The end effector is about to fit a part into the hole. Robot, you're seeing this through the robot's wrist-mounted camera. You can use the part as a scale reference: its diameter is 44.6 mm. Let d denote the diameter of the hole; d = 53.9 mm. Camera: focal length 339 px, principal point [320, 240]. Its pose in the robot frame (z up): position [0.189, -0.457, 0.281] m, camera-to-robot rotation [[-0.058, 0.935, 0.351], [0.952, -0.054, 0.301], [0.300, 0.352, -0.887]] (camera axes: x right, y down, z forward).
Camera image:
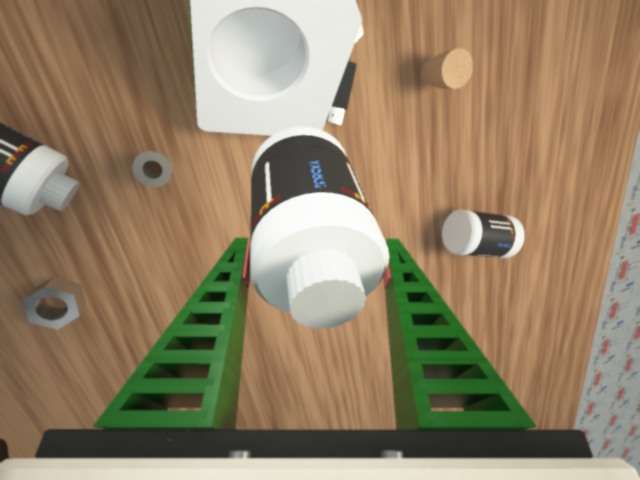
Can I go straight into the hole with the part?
No. Tilt the part's back end 23° further from the camera, pivoting on its leading end. Shift the part 11.6 mm to the left. Then push it straight in.
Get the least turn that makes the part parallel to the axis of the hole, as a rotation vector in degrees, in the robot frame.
[-4, 23, 4]
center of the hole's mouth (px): [259, 60]
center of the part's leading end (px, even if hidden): [300, 172]
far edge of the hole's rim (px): [267, 97]
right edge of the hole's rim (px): [306, 54]
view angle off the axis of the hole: 36°
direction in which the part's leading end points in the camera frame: [-0.15, -0.64, 0.75]
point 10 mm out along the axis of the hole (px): [261, 71]
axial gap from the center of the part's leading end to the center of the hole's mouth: 84.5 mm
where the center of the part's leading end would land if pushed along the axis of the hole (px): [279, 52]
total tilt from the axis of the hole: 23°
